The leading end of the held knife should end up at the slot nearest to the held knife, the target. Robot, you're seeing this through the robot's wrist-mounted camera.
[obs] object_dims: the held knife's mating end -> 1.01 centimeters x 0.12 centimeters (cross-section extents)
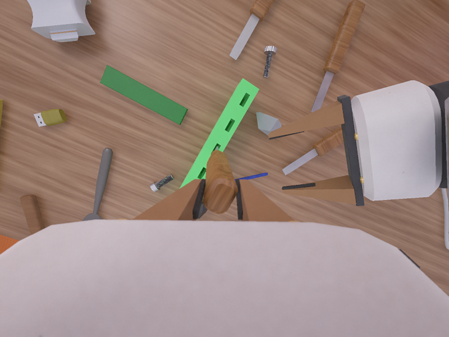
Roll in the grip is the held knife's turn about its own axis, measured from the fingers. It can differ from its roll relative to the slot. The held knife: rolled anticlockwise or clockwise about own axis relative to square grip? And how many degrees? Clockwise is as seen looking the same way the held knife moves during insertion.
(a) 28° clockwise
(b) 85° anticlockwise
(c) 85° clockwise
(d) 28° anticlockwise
a
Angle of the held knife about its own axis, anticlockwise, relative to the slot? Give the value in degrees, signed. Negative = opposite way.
+2
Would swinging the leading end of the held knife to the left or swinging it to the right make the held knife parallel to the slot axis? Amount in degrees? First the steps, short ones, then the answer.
Leading end at (215, 149)
50 mm back along its center line: (216, 160)
If it were straight, that would be at (217, 156)
The difference has a component of 1.0 px to the left
At about 1.2 px/mm, that's 1.0 / 1.2 = 0.8 mm
Its tail end leans asin(0.8 / 50) = 1° that way, so its leading end points to the right
Answer: left, 1°
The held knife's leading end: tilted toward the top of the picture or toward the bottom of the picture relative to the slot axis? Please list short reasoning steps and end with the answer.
Leading end at (215, 149)
50 mm back along its center line: (216, 160)
If it were straight, that would be at (217, 156)
The difference has a component of 3.6 px toward the bottom of the picture
At about 1.19 px/mm, that's 3.6 / 1.19 = 3.0 mm
Its tail end leans asin(3.0 / 50) = 3° that way, so its leading end points toward the top of the picture
Answer: up
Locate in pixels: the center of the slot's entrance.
(215, 149)
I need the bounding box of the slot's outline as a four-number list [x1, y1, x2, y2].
[210, 143, 221, 156]
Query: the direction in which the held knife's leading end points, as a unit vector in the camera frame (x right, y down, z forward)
[-0.06, -0.26, 0.96]
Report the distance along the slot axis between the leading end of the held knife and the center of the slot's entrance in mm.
Can't tell exactly from nearly end-on: about 0 to 4 mm. A side view would help.
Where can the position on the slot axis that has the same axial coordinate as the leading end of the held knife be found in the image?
(215, 149)
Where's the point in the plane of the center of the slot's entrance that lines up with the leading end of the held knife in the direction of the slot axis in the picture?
(215, 149)
